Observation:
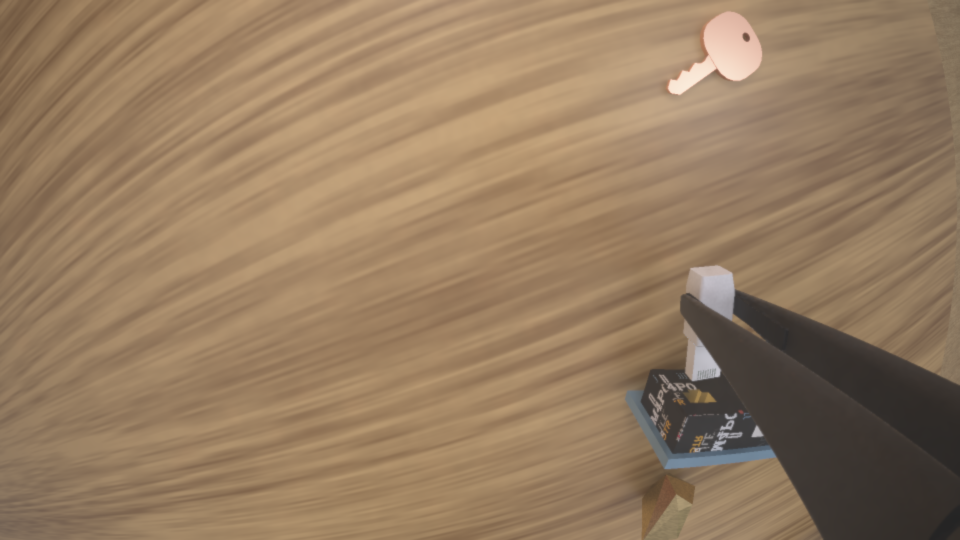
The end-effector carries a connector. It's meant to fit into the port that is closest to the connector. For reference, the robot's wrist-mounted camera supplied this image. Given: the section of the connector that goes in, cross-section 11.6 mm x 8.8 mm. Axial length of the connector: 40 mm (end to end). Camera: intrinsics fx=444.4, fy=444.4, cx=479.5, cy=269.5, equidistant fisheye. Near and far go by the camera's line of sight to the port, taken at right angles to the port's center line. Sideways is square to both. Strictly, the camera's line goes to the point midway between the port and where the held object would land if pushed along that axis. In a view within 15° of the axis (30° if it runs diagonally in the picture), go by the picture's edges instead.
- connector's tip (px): (702, 375)
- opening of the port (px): (699, 397)
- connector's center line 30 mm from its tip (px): (709, 298)
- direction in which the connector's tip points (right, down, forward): [0.09, 0.96, 0.25]
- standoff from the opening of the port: 9.8 mm
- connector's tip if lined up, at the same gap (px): (707, 375)
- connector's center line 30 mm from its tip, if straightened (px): (725, 299)
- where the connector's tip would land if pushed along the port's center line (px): (694, 397)
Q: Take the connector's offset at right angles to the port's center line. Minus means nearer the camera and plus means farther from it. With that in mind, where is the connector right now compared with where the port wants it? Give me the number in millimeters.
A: -1.5 mm
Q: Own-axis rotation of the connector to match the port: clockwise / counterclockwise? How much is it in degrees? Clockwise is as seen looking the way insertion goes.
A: counterclockwise, 4°
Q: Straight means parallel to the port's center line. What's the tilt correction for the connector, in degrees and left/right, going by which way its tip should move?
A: 11° left
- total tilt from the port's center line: 12°
